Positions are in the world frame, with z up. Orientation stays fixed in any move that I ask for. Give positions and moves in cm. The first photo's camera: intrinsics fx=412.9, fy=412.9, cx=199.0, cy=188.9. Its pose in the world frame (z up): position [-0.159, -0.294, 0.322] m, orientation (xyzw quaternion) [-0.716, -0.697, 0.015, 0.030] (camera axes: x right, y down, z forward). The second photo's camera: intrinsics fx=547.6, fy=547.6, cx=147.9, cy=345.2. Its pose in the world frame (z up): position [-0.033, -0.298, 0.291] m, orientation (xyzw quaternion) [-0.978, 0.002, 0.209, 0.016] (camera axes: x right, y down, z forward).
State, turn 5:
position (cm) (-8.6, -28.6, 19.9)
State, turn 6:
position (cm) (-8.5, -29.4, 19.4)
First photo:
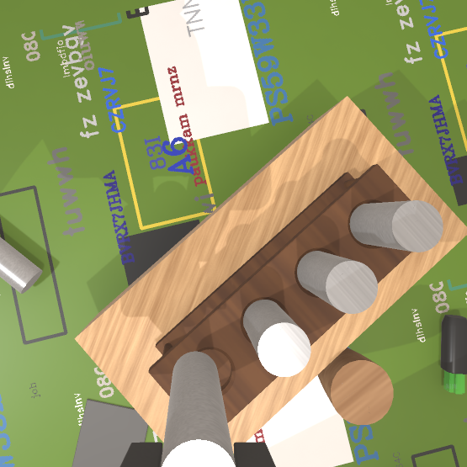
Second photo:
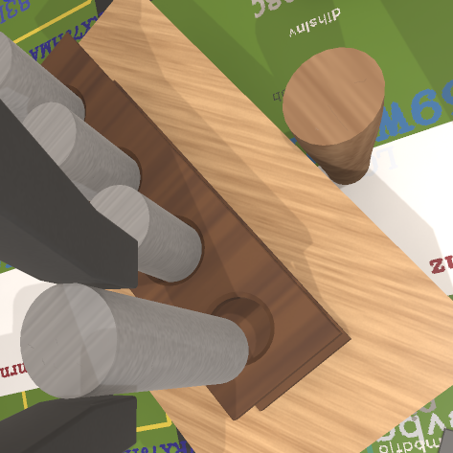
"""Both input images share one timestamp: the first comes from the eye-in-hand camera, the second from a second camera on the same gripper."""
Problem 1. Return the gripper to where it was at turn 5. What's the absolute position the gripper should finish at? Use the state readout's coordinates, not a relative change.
(-8.6, -28.6, 19.9)
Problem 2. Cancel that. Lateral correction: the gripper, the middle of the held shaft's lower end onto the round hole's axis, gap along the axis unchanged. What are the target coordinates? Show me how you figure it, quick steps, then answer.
Now at (-8.5, -29.4, 19.4)
Move by (0.4, 0.7, 0.0)
x: -8.5 + 0.4 = -8.1
y: -29.4 + 0.7 = -28.7
z: 19.4 + 0.0 = 19.4
Answer: (-8.1, -28.7, 19.4)
